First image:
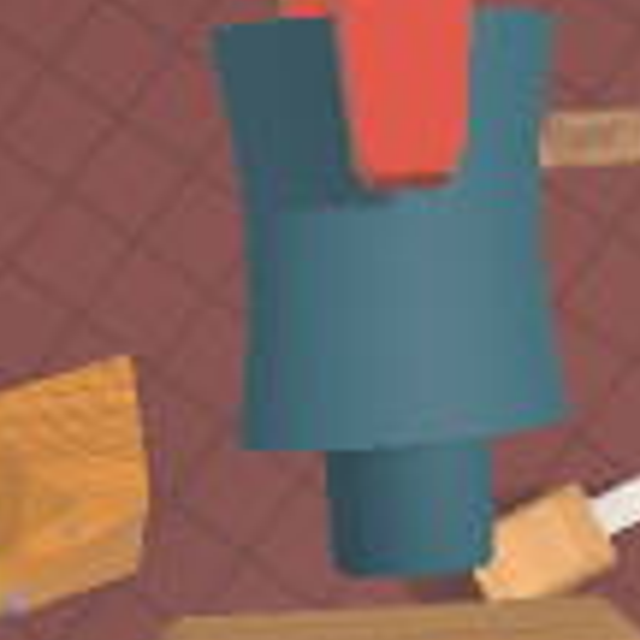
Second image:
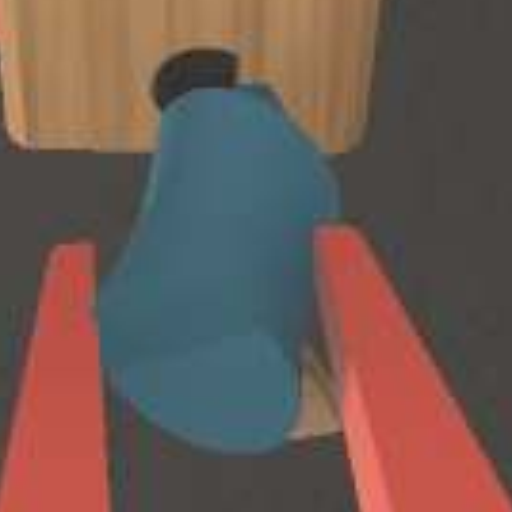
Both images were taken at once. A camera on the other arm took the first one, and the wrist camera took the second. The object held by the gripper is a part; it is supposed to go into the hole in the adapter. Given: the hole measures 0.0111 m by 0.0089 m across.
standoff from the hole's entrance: 0.003 m
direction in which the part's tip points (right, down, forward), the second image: [0.23, -0.62, 0.75]
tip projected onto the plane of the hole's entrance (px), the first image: (415, 607)
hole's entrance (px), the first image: (399, 608)
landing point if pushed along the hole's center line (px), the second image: (262, 103)
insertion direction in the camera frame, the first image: [0.06, 1.00, 0.03]
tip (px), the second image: (263, 121)
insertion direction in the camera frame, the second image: [0.03, -0.65, 0.76]
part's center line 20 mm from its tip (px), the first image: (395, 237)
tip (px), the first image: (413, 563)
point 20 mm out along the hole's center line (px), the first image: (380, 272)
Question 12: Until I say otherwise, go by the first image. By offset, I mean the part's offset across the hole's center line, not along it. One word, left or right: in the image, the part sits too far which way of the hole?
right
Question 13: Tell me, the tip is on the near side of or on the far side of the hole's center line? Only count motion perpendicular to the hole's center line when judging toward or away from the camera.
far side
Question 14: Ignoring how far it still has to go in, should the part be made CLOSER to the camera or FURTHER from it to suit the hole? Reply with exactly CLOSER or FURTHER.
CLOSER
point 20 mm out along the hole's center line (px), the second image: (204, 233)
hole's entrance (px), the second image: (205, 90)
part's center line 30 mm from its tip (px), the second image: (201, 347)
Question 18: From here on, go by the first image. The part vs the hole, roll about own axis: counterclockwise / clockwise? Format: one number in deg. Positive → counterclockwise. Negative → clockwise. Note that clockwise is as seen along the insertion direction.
30.2
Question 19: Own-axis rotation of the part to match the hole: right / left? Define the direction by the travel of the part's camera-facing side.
left
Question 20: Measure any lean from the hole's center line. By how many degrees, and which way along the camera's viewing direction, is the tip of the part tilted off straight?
11.8° away from the camera
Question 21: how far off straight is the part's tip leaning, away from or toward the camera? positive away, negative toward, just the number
+11.8°
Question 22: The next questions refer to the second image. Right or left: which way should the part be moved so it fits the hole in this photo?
left
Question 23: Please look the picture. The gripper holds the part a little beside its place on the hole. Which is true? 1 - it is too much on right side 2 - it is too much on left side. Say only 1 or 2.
1
